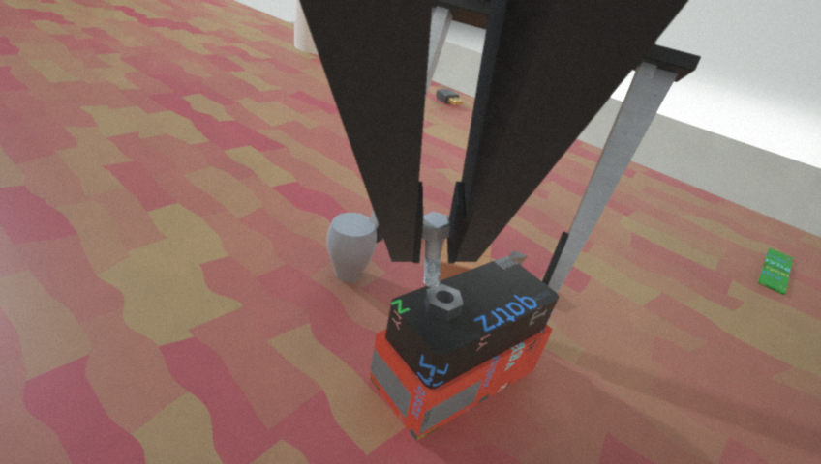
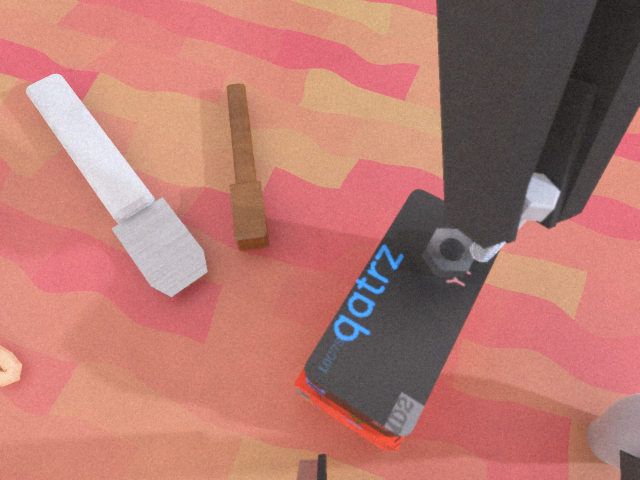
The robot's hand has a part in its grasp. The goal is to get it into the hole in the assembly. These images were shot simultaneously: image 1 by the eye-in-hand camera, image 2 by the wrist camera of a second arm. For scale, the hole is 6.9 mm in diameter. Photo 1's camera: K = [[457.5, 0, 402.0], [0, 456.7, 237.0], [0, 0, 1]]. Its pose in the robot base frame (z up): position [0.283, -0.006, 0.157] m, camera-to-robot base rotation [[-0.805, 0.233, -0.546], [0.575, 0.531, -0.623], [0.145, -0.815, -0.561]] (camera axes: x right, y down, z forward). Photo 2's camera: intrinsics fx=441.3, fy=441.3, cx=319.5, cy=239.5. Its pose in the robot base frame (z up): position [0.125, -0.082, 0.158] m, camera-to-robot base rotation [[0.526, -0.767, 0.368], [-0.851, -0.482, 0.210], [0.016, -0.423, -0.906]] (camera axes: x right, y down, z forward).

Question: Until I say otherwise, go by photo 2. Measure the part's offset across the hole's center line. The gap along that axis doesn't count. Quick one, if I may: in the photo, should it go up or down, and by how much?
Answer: Up, 2.1 mm
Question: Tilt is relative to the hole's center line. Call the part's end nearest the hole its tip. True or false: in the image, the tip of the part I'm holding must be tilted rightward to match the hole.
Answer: True
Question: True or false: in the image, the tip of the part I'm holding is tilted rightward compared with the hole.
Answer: False
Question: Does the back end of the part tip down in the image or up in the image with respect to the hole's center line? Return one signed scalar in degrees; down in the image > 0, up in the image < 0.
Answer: -6
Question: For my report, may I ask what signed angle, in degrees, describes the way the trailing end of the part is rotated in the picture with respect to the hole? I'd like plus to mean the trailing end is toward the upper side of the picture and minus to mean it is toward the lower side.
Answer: +6°
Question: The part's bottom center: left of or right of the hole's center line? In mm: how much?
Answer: 6.4 mm right
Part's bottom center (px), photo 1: (431, 281)
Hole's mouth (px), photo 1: (444, 296)
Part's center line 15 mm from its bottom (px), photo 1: (433, 249)
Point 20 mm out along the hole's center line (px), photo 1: (456, 252)
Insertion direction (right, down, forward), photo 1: [-0.14, 0.82, 0.56]
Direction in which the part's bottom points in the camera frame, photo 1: [0.00, 0.79, 0.61]
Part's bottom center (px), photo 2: (480, 252)
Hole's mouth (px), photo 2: (452, 249)
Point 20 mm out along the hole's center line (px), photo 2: (477, 213)
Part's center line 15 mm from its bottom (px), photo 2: (508, 221)
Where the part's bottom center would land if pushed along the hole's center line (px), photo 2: (476, 256)
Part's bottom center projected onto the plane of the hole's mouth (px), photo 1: (430, 287)
